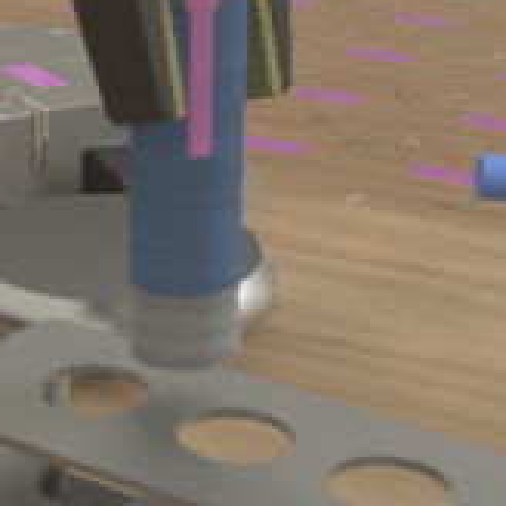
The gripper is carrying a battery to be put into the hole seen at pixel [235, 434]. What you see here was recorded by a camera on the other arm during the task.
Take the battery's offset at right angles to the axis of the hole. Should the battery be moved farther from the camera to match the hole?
No
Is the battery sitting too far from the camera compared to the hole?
Yes
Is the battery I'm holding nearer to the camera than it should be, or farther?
It's farther than it should be.
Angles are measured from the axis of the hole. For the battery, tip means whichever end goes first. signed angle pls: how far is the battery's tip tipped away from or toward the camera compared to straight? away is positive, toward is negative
-2.2°
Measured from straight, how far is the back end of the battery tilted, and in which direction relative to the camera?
2.2°, away from the camera
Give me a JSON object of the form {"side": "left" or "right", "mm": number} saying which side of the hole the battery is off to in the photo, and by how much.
{"side": "left", "mm": 9.4}
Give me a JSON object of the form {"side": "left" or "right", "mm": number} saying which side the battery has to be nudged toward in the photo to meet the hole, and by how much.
{"side": "right", "mm": 9.4}
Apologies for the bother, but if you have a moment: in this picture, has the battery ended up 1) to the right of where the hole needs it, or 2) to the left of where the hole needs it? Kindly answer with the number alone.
2
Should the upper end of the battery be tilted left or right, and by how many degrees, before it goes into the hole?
Right, 2.3 degrees
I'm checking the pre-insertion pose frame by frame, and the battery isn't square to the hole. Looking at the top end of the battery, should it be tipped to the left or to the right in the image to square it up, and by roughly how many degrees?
To the right, about 2.3°
